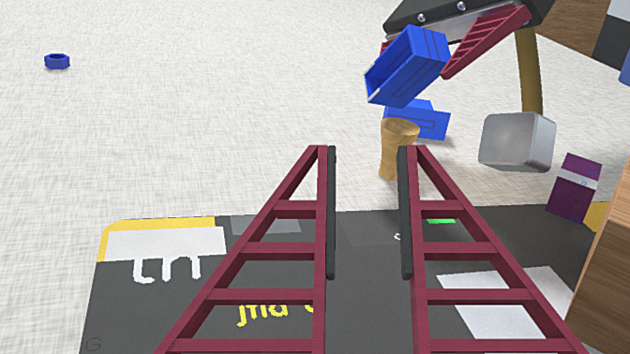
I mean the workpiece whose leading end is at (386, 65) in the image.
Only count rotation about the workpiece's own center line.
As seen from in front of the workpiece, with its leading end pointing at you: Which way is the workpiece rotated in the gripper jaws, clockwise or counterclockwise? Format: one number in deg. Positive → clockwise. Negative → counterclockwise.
-25.5
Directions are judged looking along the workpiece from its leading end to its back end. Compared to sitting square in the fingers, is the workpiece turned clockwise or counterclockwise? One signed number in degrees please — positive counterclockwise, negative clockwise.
+25.5
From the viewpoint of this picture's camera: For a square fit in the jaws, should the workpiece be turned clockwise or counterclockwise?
Clockwise
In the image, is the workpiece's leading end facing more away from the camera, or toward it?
Toward
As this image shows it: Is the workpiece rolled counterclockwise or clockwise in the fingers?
Counterclockwise
